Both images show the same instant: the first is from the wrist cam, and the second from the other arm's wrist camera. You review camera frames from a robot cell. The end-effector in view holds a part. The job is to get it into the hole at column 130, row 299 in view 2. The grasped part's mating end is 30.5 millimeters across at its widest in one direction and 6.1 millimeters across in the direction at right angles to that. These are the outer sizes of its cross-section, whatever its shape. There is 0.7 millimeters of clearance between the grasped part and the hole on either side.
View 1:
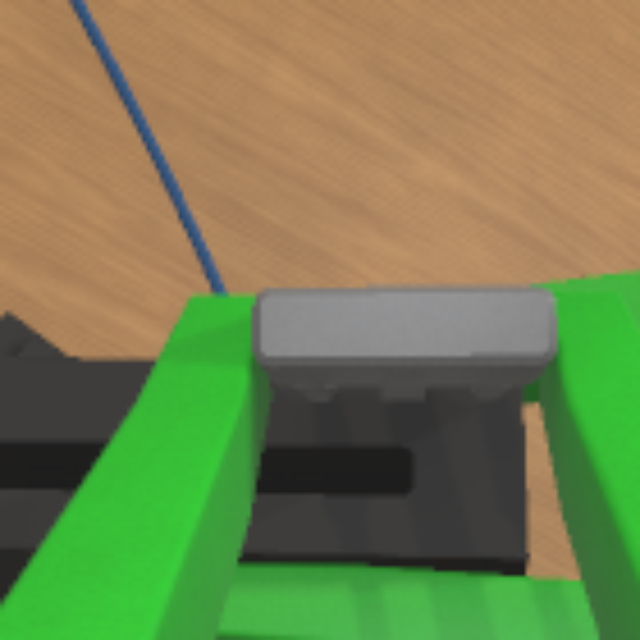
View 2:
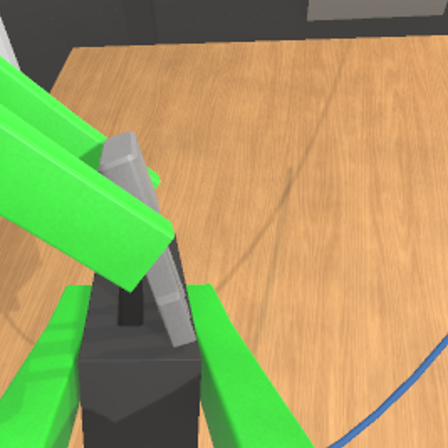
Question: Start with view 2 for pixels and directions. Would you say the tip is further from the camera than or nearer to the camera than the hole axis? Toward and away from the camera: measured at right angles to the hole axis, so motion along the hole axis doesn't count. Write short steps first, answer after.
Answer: View 2: tip at (179, 317), hole at (130, 299)
View 1: tip at (403, 380), hole at (302, 469)
Let g be the gap along the axis, d the offset away from view 2's camera, and s the offset to the right in view 2
s ≈ 14.0 mm
In view 2 it looks -5.0 mm out along the axis: 0.89 g + 0.46 d - 0.02 s = -5.0
In view 1 it looks 16.9 mm across the axis (right is positive): -0.97 d + 0.24 s = 16.9
Solving: g = 1.9 mm, d = -14.0 mm
So: Nearer
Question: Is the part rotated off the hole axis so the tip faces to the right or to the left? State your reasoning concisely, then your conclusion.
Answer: Tip at (179, 317)
30 mm back along its center line: (143, 219)
If it were straight, that would be at (181, 212)
The difference has a component of 38.2 px to the left
At about 3.97 px/mm, that's 38.2 / 3.97 = 9.6 mm
Its back end leans asin(9.6 / 30) = 19° that way, so its tip points to the right
So: Right
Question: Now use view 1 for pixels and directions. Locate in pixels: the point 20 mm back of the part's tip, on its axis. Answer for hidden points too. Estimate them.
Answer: (403, 361)
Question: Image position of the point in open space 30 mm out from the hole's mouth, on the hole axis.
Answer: (286, 377)
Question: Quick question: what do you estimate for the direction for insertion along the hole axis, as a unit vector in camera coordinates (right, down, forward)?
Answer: [0.03, 0.52, 0.86]
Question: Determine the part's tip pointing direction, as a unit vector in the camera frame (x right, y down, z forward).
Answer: [0.03, 0.22, 0.98]
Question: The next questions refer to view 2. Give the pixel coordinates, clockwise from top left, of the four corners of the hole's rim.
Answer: (119, 277), (142, 277), (143, 326), (116, 326)
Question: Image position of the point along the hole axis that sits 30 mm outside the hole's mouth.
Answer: (129, 204)
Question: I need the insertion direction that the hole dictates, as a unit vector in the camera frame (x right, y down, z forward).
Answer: [0.02, 0.92, 0.39]
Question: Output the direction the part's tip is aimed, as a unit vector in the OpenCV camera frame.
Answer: [0.34, 0.87, 0.37]
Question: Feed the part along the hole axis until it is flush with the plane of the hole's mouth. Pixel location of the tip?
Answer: (179, 323)
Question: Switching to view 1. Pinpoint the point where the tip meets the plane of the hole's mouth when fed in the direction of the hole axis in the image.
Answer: (403, 386)
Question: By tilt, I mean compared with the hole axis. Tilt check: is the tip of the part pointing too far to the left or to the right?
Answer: right
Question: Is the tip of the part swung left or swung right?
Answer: It's swung right.
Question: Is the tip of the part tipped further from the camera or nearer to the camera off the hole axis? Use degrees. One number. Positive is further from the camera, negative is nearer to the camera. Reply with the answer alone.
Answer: 19
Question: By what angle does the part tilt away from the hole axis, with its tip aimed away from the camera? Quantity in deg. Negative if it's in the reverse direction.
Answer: 19
